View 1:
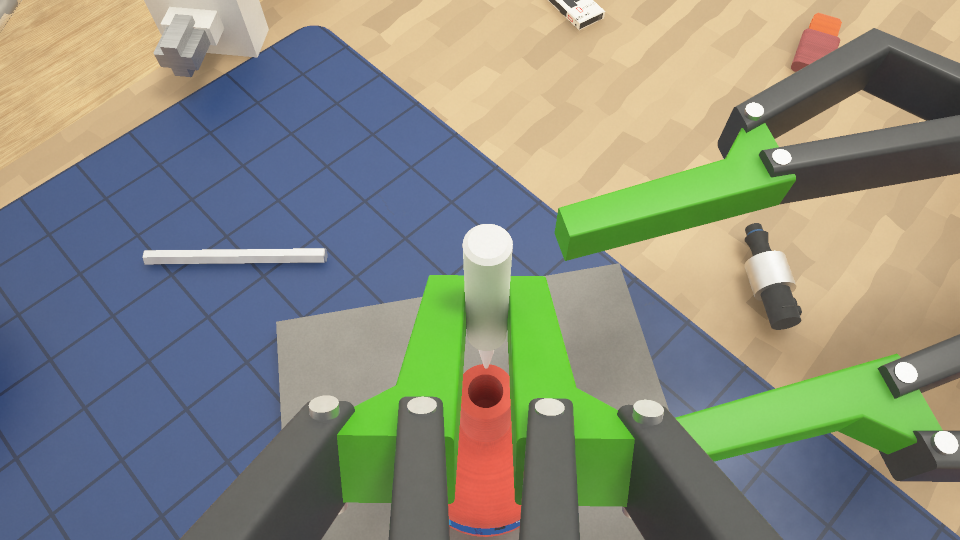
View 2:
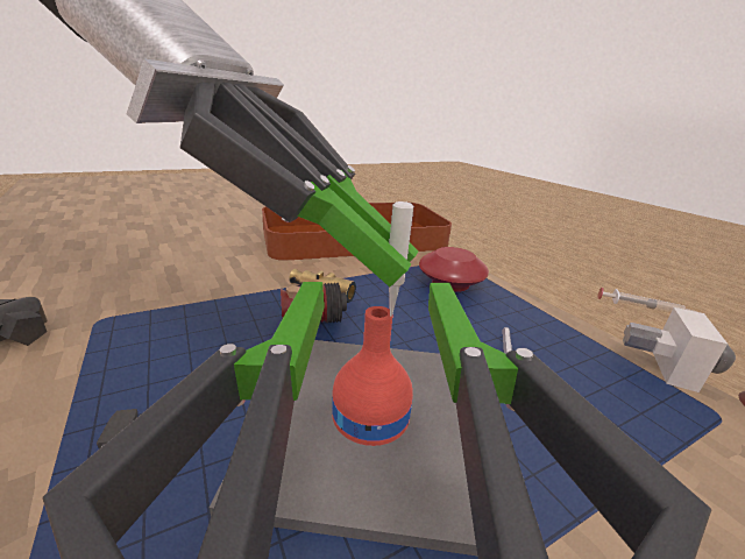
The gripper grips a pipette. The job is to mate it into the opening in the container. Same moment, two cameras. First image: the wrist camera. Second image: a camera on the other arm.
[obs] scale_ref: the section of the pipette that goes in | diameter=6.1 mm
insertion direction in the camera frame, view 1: [0.00, 0.50, 0.87]
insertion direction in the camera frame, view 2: [-0.06, 0.90, 0.44]
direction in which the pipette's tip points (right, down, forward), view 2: [-0.07, 0.90, 0.44]
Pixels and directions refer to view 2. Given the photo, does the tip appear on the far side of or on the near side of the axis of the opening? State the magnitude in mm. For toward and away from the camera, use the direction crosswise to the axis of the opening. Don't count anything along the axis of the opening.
1.6 mm to the near side
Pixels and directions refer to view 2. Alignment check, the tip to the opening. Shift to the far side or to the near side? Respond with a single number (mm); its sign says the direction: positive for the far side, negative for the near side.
1.6
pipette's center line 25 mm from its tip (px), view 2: (395, 273)
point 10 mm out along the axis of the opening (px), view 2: (380, 296)
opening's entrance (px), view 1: (485, 390)
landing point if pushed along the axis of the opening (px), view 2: (391, 315)
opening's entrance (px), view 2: (379, 313)
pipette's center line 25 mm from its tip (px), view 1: (486, 324)
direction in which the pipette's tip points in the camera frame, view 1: [0.00, 0.51, 0.86]
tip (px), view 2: (391, 315)
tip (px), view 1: (486, 366)
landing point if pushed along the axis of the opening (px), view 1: (486, 366)
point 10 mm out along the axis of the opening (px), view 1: (485, 376)
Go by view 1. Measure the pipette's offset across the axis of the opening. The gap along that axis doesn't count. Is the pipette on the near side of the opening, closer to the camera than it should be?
No
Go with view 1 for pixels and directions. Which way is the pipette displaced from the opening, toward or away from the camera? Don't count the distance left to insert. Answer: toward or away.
away
